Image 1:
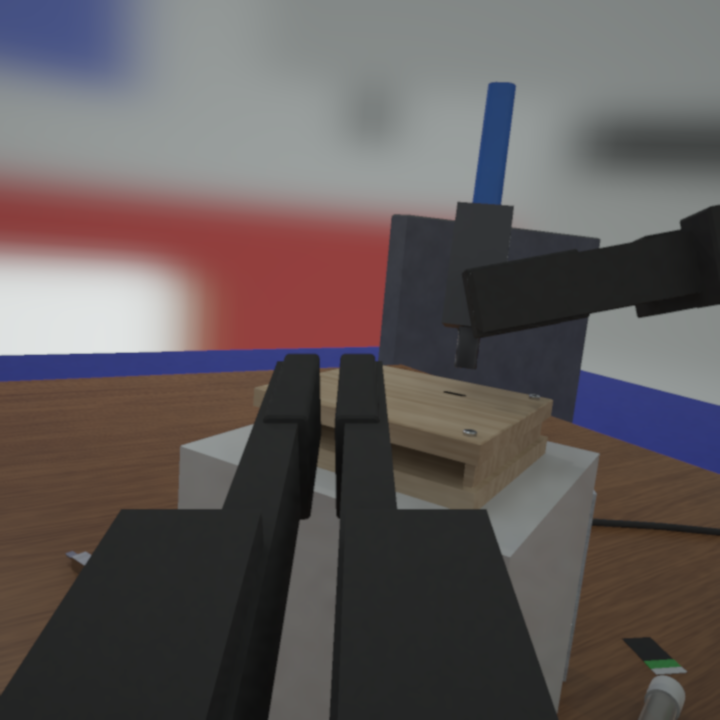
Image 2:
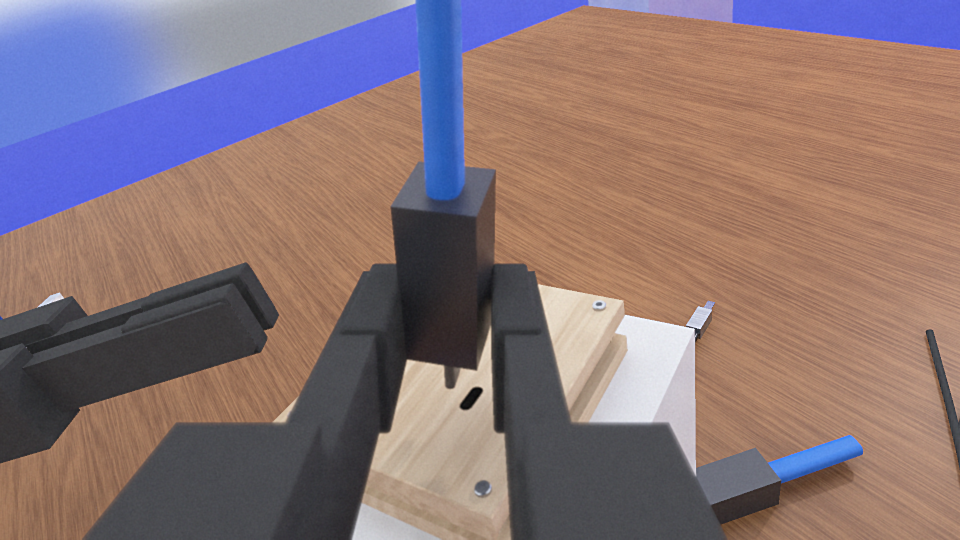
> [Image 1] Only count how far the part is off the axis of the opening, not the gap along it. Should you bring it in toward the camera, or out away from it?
Out away from it

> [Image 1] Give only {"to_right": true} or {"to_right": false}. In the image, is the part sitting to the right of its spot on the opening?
{"to_right": true}

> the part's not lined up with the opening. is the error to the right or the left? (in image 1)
to the right

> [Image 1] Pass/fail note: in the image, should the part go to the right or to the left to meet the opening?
To the left

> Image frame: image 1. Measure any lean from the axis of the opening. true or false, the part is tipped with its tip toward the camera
true
